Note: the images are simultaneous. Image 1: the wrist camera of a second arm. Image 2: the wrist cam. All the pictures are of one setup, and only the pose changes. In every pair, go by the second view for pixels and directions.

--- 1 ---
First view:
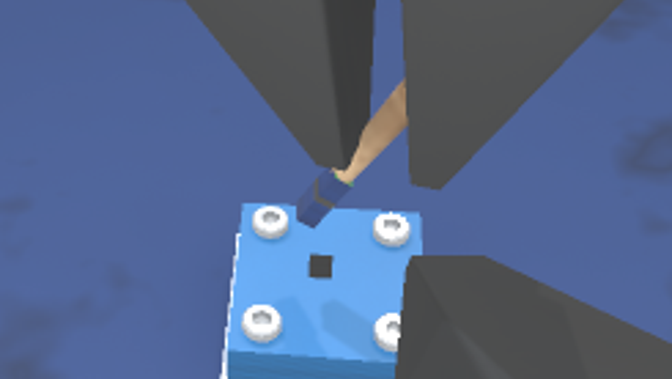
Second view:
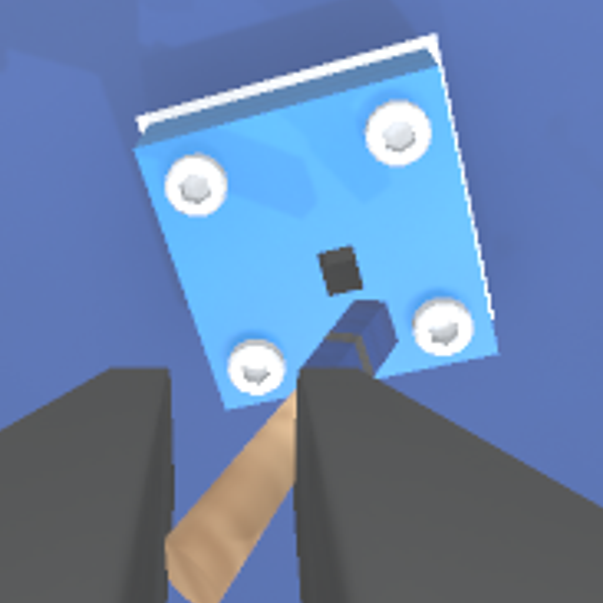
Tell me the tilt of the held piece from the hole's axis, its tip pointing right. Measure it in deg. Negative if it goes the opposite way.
31
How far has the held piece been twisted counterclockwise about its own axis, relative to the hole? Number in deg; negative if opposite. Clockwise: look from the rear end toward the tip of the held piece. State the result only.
1
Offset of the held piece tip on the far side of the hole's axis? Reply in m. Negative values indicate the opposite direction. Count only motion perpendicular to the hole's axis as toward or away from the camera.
-0.0003

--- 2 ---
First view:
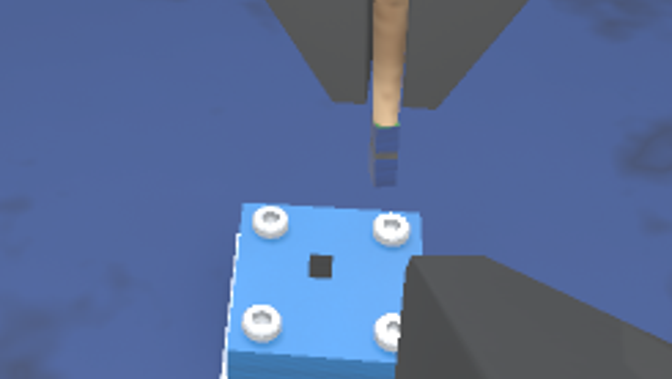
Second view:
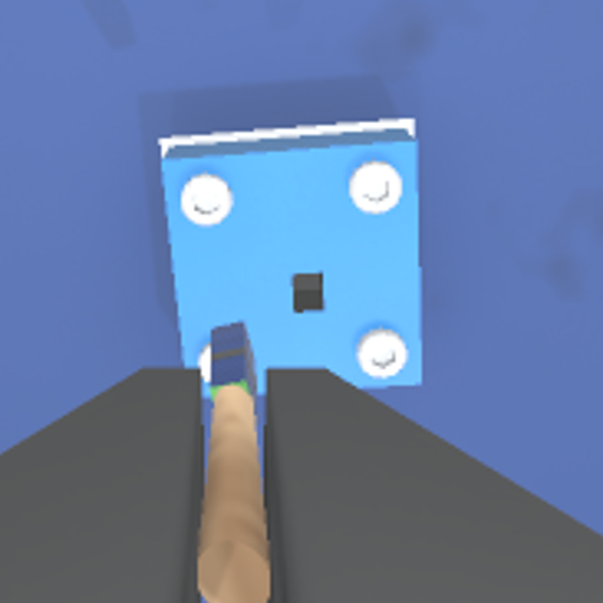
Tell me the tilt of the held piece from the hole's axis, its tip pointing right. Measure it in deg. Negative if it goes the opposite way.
-2
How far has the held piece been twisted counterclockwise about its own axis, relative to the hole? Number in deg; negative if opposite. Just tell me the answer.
9
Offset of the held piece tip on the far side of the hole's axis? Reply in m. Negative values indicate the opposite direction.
-0.0051
